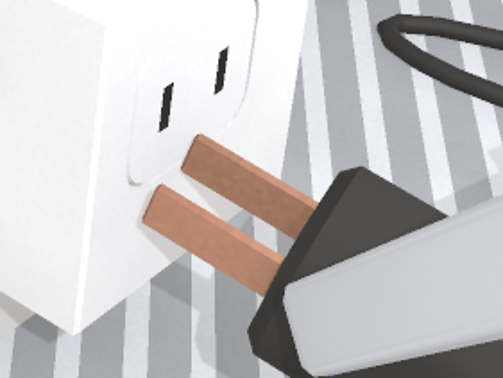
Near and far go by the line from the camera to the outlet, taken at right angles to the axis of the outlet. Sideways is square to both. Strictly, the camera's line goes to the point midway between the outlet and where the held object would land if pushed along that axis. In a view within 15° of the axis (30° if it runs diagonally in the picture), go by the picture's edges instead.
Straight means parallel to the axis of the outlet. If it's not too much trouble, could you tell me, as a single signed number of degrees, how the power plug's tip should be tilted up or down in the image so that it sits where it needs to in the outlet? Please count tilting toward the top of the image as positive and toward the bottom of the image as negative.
-3.6°

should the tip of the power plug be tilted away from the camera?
yes

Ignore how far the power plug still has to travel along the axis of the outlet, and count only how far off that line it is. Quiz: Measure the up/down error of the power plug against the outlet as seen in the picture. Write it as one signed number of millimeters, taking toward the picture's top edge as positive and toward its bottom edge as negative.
-11.7 mm

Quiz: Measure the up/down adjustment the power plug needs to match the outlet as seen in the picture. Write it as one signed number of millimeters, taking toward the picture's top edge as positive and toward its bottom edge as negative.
+11.7 mm

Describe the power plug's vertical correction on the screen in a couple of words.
Move it up
